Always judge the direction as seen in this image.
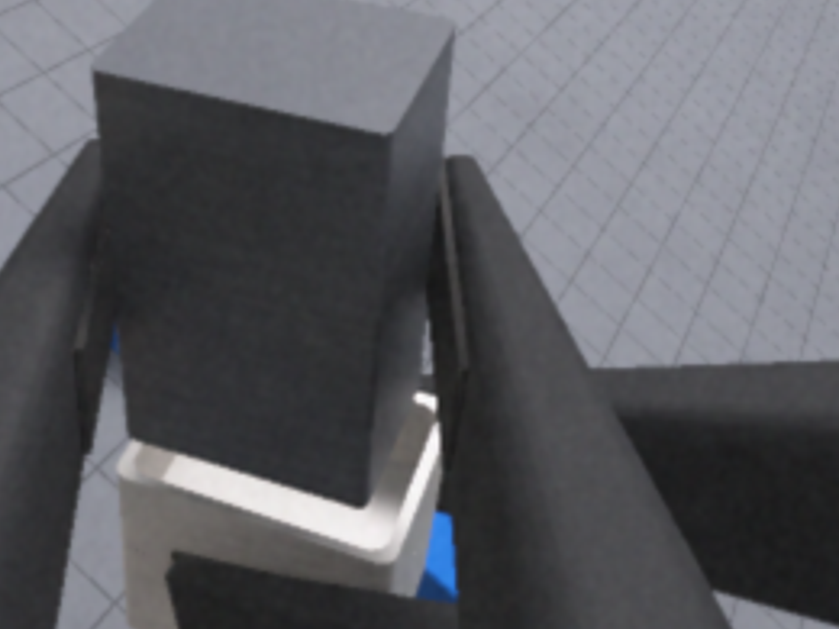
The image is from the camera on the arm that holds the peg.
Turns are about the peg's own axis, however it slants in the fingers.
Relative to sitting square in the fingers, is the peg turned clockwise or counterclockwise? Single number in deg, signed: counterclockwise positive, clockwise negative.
-20
